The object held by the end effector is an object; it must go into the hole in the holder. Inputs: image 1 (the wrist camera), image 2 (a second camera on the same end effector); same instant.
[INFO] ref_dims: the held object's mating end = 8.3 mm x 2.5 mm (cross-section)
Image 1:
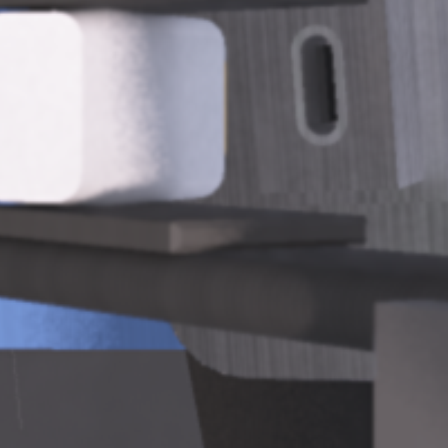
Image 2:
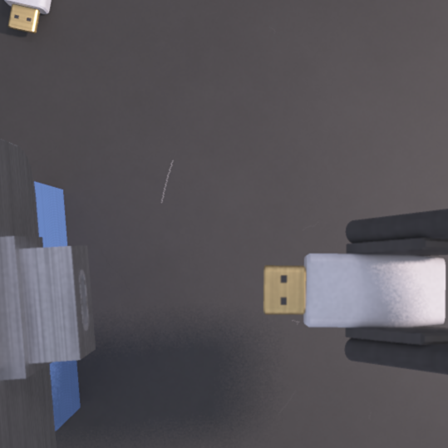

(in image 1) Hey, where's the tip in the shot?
(211, 108)
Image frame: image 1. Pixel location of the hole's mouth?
(319, 85)
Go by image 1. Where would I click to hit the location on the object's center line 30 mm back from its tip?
(29, 107)
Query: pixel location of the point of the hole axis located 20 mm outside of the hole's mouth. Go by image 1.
(236, 101)
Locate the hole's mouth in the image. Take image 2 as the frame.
(83, 300)
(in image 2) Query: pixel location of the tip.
(263, 289)
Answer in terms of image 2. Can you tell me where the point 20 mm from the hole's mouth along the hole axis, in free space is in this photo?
(204, 292)
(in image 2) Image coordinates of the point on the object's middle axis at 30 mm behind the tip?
(438, 291)
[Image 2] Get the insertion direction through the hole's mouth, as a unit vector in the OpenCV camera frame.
[-0.99, 0.07, -0.09]
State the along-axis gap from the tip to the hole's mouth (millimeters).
30 mm
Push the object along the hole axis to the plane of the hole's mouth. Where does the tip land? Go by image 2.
(81, 301)
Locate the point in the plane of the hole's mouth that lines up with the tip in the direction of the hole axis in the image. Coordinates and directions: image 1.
(339, 82)
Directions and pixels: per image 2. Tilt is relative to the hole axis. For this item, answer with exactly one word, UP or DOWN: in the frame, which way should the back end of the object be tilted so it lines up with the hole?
UP
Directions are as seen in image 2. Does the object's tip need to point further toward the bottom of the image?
Yes
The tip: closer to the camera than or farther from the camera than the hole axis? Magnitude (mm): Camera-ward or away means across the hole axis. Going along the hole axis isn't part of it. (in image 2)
Closer, 2 mm
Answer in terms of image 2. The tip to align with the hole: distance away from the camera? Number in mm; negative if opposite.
2
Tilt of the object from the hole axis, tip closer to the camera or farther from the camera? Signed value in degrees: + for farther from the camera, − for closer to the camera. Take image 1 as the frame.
1
